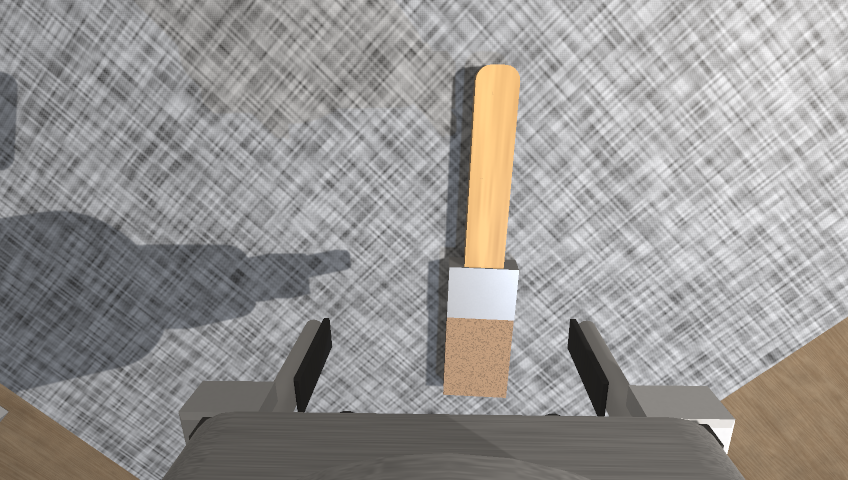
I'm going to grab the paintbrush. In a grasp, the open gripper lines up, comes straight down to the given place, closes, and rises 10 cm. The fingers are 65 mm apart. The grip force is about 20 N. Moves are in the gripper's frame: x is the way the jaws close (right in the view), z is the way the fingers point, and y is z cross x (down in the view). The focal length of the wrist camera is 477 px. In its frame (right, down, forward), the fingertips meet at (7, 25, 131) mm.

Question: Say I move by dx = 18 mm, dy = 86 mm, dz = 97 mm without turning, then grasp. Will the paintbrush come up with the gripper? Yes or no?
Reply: Yes

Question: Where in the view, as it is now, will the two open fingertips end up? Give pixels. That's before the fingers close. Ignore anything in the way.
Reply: (420, 381) and (544, 382)

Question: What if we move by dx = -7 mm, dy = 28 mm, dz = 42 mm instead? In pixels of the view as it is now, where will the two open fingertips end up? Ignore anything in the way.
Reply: (343, 339) and (515, 340)

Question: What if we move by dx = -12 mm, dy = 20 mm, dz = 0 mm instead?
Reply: (295, 391) and (519, 394)

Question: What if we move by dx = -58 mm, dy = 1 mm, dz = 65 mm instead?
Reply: (228, 252) and (385, 252)
